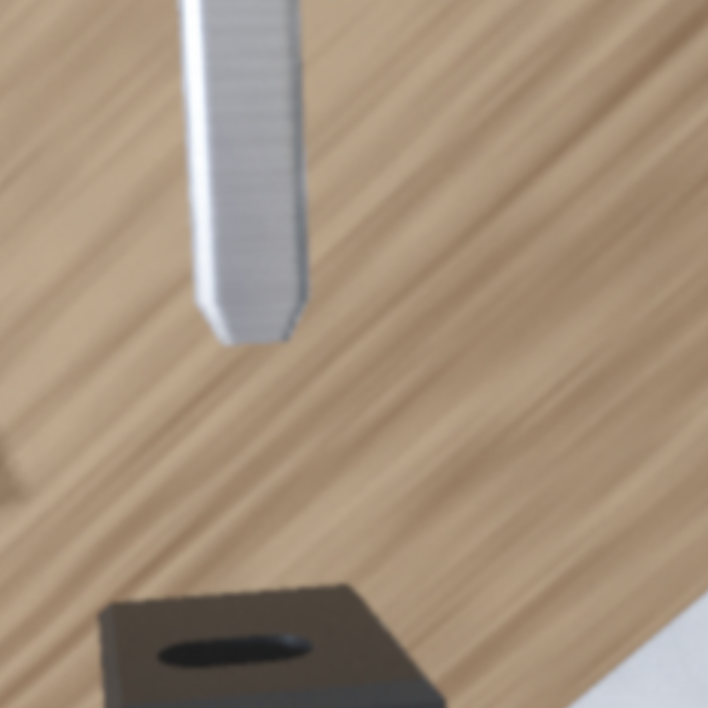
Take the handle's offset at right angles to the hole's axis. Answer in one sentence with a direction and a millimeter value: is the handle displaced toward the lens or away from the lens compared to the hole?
It is displaced 8 mm away from the lens.
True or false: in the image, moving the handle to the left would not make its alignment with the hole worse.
True
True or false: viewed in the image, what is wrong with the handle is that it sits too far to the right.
True
